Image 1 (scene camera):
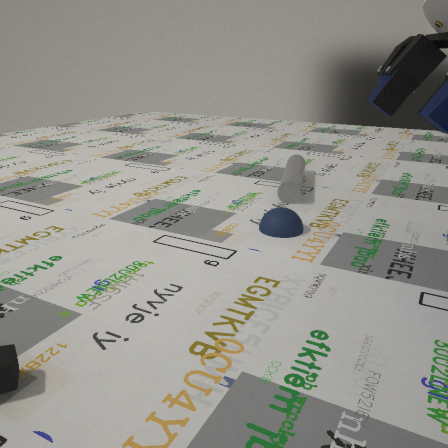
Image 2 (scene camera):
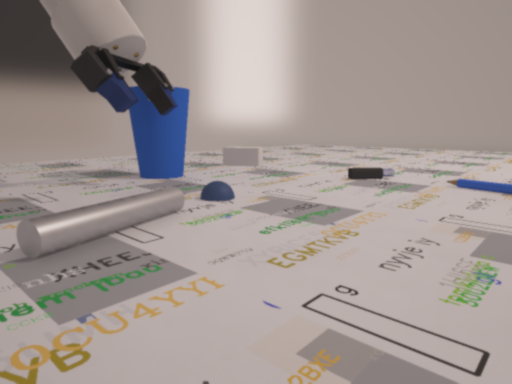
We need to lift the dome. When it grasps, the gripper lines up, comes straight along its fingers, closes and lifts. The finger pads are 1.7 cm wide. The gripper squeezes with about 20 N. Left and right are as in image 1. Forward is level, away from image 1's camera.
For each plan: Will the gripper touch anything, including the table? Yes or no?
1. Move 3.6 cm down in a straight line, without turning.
No
